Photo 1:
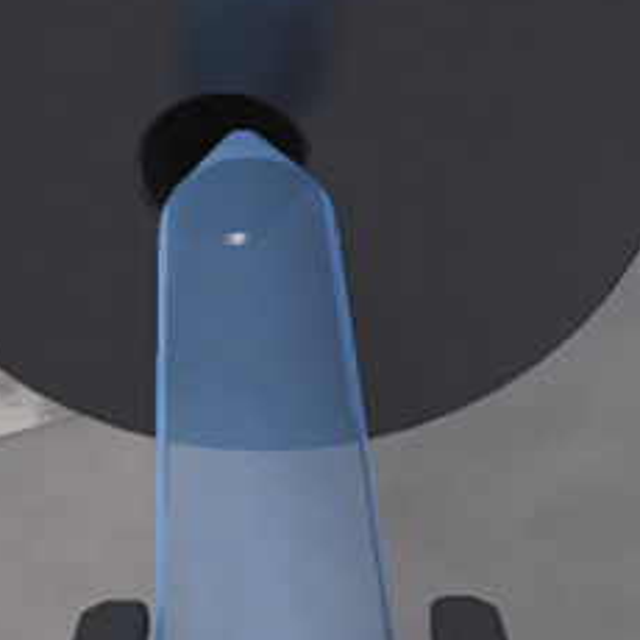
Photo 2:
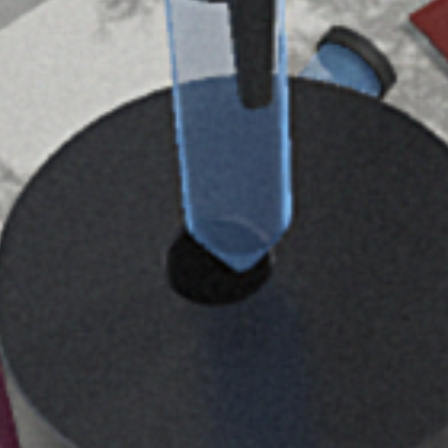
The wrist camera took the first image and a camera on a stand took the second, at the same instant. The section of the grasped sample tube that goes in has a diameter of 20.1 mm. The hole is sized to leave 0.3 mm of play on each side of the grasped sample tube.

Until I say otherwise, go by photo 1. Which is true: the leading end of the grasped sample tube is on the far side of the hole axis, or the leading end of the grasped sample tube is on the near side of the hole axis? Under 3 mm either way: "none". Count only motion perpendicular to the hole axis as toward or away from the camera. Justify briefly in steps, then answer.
Photo 1: tip at (242, 147), hole at (224, 169)
Photo 2: tip at (241, 259), hole at (217, 259)
Let g be the gap along the axis, d the offset away from photo 1's camera, and s the offset to the right in photo 1
s ≈ 2.2 mm
In photo 1 it looks -2.7 mm out along the axis: 0.54 g + 0.84 d - 0.01 s = -2.7
In photo 2 it looks -0.3 mm out along the axis: 0.57 g - 0.12 d - 0.82 s = -0.3
Solving: g = 1.7 mm, d = -4.3 mm
Answer: near side

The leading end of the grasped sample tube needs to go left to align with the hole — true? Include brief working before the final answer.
Tip at (242, 147), hole at (224, 169)
Gap along the axis ≈ 1.7 mm
Pushed straight in, it lands at (242, 140)
Its miss has a component of 17.5 px right
Scale that way ≈ 8.11 px/mm
Offset = 17.5 / 8.11 = 2.2 mm
Answer: yes

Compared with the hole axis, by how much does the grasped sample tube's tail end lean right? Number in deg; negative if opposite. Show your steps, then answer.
Tip at (242, 147)
50 mm back along its center line: (260, 418)
If it were straight, that would be at (231, 418)
The difference has a component of 28.5 px right
At about 10.27 px/mm, that's 28.5 / 10.27 = 2.8 mm
Its tail end leans asin(2.8 / 50) = 3° that way, so its tip points left
Answer: 3
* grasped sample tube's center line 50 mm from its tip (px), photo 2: (232, 115)
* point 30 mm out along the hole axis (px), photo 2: (209, 170)
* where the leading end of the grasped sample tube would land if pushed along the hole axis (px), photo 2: (241, 264)
